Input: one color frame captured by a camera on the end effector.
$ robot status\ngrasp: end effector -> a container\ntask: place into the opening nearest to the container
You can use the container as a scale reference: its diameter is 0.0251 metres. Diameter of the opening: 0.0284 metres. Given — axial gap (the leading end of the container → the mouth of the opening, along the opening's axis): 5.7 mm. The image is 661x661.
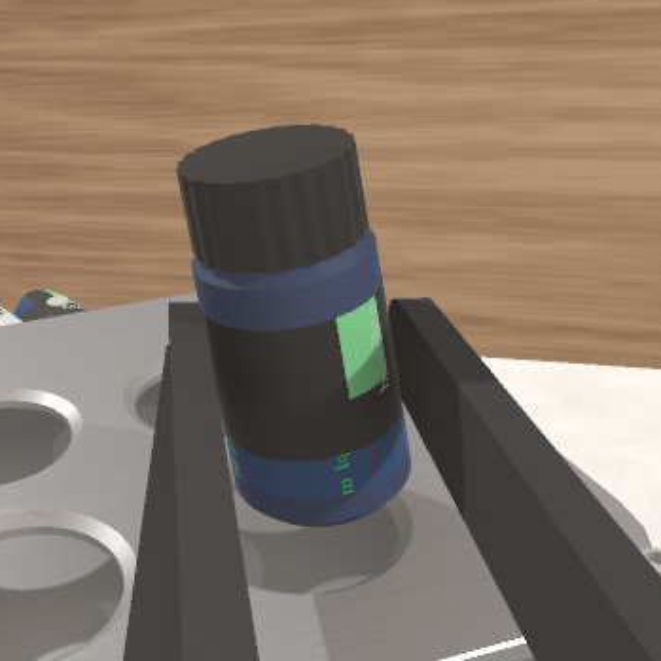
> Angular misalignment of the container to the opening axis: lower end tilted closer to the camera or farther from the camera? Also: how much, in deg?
Farther, 1°
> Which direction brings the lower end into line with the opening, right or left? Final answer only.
Left
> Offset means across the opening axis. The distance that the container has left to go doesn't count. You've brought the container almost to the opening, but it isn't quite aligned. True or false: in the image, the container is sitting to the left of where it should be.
False
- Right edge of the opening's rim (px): (397, 519)
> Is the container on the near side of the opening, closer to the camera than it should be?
No
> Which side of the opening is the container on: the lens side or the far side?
the far side
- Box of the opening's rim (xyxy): [199, 463, 397, 584]
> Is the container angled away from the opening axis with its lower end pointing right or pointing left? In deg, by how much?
Right, 7°
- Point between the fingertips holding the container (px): (294, 329)
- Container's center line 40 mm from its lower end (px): (276, 220)
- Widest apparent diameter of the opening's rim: 198 px
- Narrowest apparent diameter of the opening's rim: 121 px
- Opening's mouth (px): (296, 518)
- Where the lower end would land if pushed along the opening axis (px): (325, 514)
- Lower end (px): (323, 479)
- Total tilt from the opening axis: 7°
